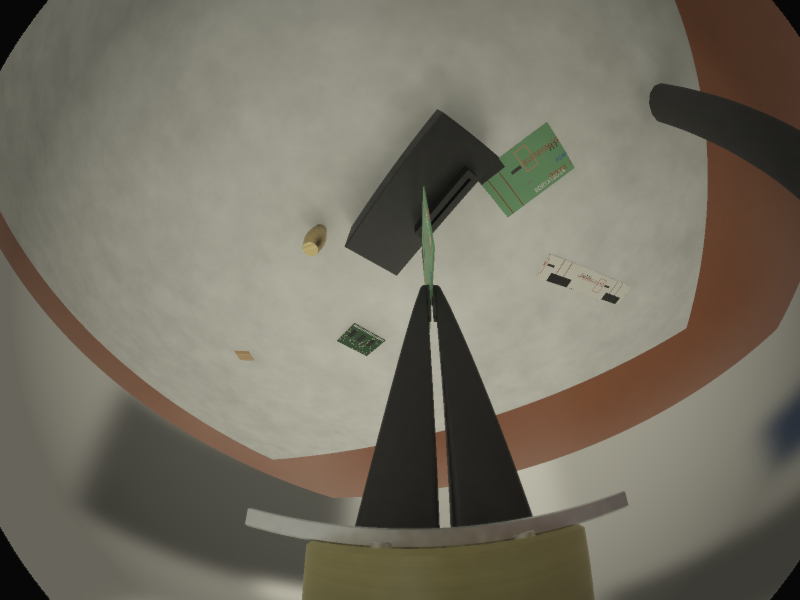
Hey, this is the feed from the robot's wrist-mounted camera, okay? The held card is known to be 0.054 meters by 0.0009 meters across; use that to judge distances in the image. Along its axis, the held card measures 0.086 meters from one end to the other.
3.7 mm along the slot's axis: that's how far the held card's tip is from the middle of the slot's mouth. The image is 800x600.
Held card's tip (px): [422, 221]
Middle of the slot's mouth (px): [445, 206]
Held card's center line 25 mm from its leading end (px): [424, 236]
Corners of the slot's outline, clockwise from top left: [468, 177], [471, 179], [424, 234], [422, 232]
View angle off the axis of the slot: 23 deg
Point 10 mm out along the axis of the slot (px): [447, 212]
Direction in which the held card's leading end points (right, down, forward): [-0.01, -0.65, 0.76]
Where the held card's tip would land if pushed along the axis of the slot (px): [422, 218]

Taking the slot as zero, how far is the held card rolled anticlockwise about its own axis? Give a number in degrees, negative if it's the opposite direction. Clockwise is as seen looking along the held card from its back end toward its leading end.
36

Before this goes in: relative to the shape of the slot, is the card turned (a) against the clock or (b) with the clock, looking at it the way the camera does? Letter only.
a

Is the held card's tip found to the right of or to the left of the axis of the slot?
Left

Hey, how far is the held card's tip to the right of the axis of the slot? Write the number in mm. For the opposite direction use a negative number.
-18.7

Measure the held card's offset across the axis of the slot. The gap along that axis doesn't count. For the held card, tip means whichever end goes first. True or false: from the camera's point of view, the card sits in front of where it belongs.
False

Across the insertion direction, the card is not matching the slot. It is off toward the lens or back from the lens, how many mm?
Back from the lens, 6.0 mm.

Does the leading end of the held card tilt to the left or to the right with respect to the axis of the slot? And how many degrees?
0 deg
